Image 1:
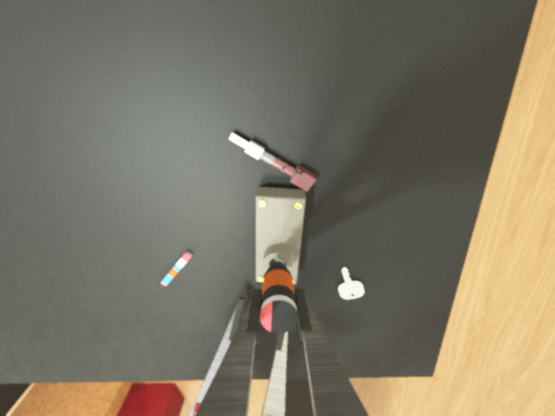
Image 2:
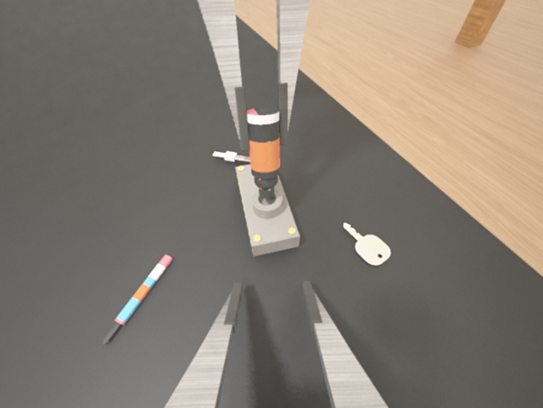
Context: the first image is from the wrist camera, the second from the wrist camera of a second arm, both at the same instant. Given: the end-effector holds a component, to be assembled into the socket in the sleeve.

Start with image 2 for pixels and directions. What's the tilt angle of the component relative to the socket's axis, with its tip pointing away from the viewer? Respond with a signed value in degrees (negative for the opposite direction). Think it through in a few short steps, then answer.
Tip at (266, 194)
50 mm back along its center line: (263, 135)
If it were straight, that would be at (264, 146)
The difference has a component of 13.7 px away from the viewer
At about 0.89 px/mm, that's 13.7 / 0.89 = 15.4 mm
Its tail end leans asin(15.4 / 50) = 18° that way, so its tip points toward the viewer
Final answer: -18

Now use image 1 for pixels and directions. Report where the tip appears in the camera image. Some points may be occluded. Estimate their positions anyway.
(277, 267)

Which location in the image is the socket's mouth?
(277, 264)

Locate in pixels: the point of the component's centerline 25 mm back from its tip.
(277, 282)

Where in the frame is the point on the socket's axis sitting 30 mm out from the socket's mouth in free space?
(275, 291)

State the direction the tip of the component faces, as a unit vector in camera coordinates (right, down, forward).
[-0.02, -0.22, 0.98]

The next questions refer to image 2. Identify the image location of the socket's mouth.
(267, 198)

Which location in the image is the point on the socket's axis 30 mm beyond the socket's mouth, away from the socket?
(265, 172)

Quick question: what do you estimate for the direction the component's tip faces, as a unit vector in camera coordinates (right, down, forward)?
[0.03, 0.84, 0.55]

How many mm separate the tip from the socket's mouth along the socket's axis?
4.1 mm

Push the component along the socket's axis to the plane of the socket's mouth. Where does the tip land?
(267, 197)

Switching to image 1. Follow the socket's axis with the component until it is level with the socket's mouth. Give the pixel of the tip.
(277, 264)
